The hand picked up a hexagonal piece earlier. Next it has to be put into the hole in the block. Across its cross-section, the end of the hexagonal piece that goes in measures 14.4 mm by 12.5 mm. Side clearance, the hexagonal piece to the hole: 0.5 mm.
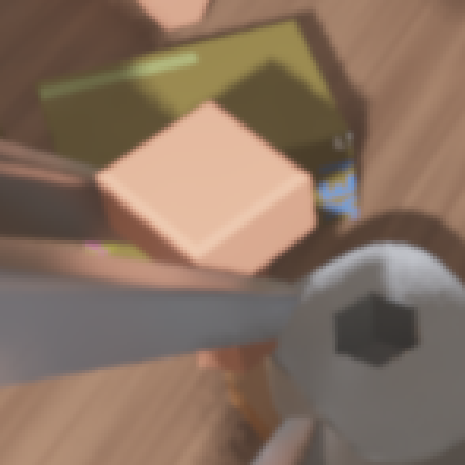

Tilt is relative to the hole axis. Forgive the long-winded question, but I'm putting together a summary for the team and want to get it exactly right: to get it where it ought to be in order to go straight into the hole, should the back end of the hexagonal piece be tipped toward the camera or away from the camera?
Away

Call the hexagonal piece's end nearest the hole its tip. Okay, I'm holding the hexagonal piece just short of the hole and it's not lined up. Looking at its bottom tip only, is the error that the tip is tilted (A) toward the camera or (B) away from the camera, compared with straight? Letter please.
B

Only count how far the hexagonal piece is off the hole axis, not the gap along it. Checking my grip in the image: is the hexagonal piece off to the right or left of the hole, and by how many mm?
Left, 22 mm

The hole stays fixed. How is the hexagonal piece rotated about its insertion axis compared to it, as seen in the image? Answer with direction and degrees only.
counterclockwise 10 degrees

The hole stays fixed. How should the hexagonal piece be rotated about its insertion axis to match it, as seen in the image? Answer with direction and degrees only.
clockwise 10 degrees

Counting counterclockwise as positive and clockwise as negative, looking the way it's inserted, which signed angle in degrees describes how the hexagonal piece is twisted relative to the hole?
10°
